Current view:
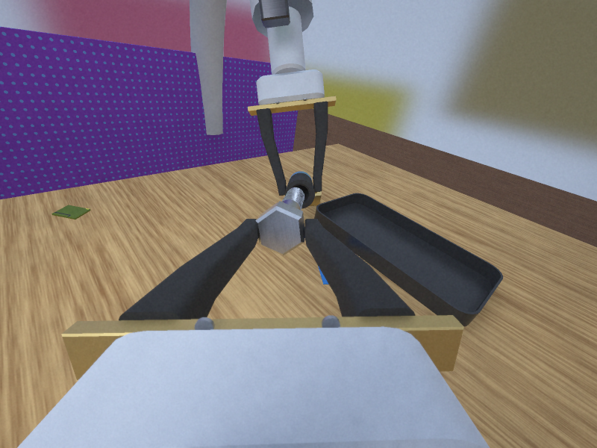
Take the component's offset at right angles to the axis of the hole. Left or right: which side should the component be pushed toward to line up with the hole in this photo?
right
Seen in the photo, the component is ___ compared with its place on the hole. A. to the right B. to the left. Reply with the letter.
B
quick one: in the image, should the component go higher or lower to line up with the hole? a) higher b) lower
b
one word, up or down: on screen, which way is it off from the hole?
up
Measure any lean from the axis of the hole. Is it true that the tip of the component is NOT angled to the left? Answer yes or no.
yes
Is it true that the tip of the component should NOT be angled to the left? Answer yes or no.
no
